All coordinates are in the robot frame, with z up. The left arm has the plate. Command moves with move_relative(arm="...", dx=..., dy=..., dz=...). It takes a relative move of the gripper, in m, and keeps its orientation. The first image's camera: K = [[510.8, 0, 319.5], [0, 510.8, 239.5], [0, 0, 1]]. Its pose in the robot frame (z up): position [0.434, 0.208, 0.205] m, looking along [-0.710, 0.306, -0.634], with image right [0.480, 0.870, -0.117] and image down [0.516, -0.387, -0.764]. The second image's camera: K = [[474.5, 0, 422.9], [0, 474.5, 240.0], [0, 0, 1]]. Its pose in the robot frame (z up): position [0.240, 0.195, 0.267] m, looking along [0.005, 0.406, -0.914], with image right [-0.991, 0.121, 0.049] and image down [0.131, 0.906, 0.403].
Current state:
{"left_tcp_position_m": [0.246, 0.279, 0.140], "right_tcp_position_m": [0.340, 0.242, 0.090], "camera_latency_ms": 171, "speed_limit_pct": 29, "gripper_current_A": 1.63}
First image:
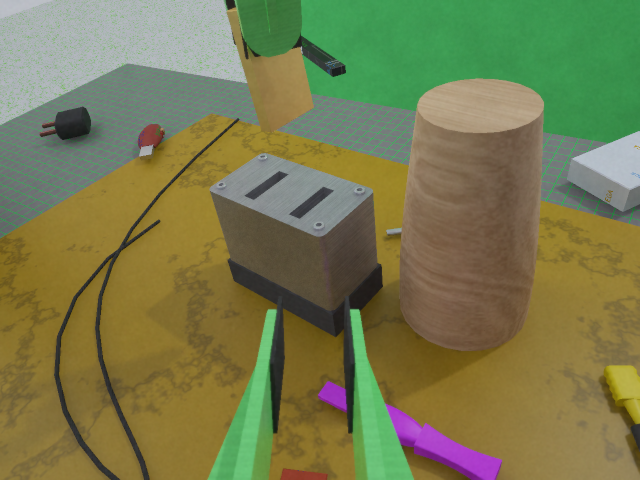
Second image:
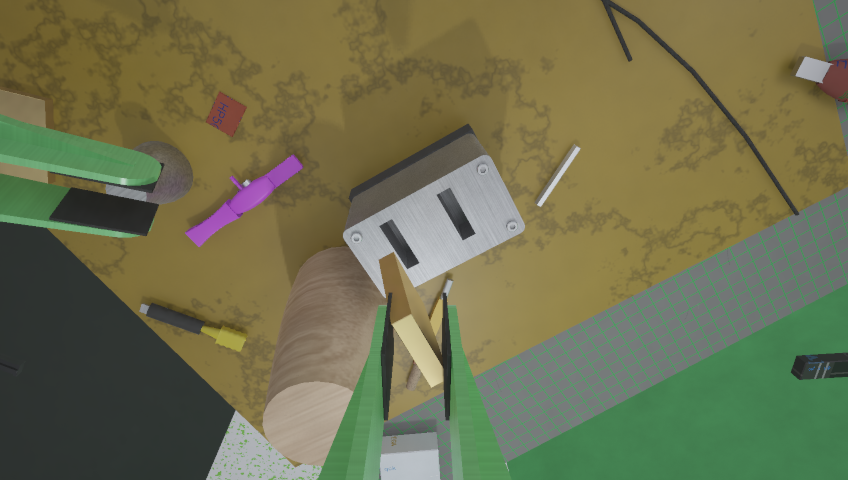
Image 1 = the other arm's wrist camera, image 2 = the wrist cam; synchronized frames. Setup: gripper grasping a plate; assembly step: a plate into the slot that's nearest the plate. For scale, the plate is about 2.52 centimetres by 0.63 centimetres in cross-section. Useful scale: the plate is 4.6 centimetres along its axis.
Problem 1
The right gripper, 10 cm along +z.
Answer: move_relative(arm="right", dx=0.000, dy=0.000, dz=0.100)
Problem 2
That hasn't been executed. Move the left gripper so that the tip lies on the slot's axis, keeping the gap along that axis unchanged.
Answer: move_relative(arm="left", dx=0.001, dy=0.004, dz=0.000)
